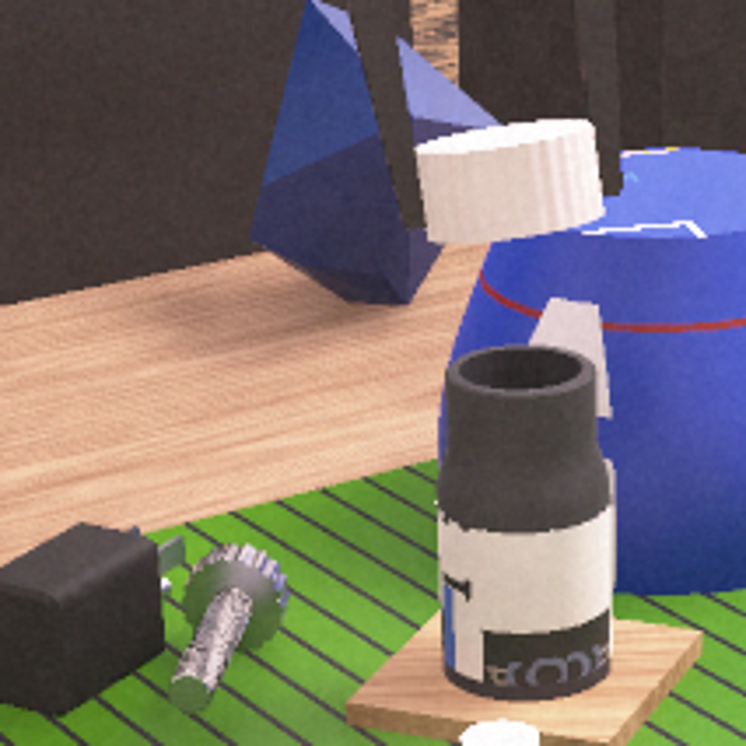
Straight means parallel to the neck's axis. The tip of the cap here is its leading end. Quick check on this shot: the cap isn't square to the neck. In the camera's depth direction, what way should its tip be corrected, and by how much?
Away from the camera, 9°
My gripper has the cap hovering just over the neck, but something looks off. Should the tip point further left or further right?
Further left.
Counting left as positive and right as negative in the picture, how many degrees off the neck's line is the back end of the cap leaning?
7°
